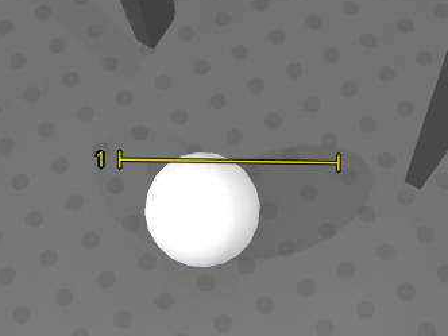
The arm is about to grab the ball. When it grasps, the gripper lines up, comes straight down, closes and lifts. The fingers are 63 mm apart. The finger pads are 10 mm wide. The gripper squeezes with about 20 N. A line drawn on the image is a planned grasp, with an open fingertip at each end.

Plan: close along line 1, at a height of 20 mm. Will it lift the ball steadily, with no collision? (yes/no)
no
